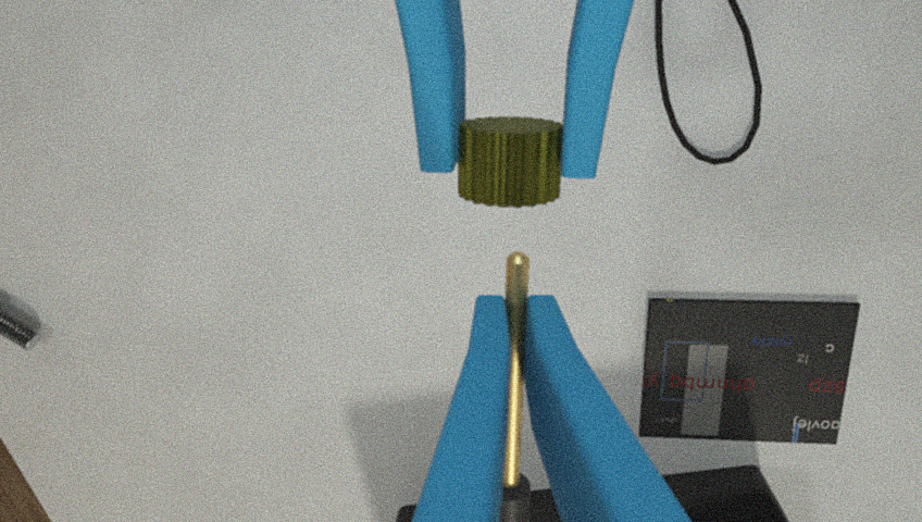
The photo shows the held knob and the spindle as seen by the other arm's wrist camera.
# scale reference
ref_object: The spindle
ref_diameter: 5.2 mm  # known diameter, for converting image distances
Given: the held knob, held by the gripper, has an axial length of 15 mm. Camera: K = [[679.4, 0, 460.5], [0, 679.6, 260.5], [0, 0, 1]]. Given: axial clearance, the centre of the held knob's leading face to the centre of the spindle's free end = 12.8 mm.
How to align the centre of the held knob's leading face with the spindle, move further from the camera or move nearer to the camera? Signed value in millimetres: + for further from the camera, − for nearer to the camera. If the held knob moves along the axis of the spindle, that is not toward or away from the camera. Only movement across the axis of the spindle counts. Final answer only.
-3

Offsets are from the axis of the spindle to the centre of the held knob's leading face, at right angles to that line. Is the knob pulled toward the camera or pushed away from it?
pushed

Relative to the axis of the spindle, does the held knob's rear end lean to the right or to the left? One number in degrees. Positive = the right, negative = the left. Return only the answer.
0

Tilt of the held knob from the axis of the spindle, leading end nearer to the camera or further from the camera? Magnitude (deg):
Nearer, 4 degrees

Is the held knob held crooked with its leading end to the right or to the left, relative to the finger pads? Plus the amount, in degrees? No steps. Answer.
0 degrees
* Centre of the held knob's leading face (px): (508, 193)
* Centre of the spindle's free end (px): (518, 254)
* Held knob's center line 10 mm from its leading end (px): (509, 147)
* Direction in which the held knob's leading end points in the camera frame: [0.00, 0.94, 0.35]
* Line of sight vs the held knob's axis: 75 degrees
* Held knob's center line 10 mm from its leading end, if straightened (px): (510, 148)
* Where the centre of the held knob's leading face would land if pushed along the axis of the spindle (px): (506, 247)
